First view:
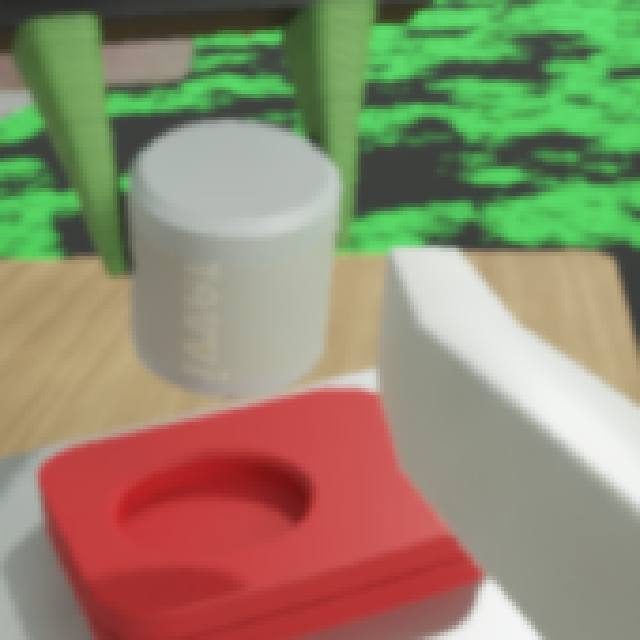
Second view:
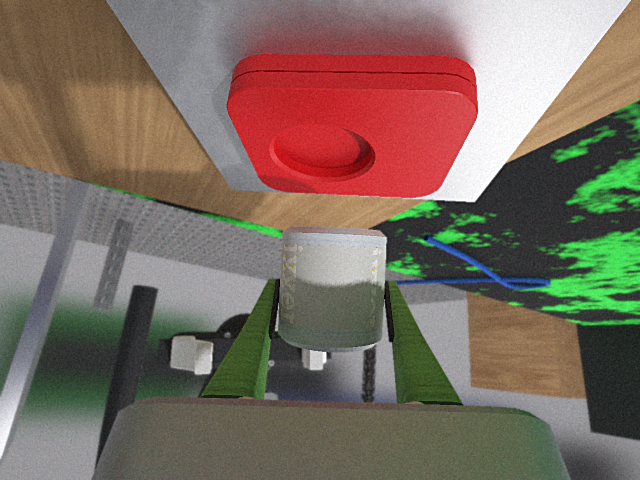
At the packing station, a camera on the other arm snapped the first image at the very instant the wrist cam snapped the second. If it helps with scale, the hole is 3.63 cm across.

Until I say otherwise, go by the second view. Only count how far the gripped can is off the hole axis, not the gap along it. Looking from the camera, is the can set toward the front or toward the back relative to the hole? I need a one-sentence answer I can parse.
It is set toward the front.

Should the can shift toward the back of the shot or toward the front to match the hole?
Toward the back
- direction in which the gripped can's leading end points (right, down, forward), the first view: [-0.02, 0.79, 0.61]
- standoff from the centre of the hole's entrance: 29.2 mm

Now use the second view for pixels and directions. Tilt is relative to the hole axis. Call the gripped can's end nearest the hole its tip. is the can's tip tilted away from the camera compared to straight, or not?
no

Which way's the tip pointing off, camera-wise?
Toward the camera.
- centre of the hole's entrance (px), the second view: (322, 157)
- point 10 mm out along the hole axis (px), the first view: (206, 451)
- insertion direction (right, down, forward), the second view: [0.09, -0.94, 0.32]
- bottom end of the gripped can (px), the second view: (334, 229)

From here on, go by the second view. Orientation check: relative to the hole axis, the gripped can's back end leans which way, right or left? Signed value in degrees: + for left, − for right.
-3

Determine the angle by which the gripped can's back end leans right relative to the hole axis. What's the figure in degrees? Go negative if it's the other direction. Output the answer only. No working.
3
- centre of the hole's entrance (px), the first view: (211, 499)
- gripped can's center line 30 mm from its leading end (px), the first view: (233, 200)
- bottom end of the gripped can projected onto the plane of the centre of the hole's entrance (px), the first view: (240, 483)
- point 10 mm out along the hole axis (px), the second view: (319, 181)
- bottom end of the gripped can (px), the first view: (226, 341)
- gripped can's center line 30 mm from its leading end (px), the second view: (330, 319)
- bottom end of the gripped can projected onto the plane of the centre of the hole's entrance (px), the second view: (340, 153)
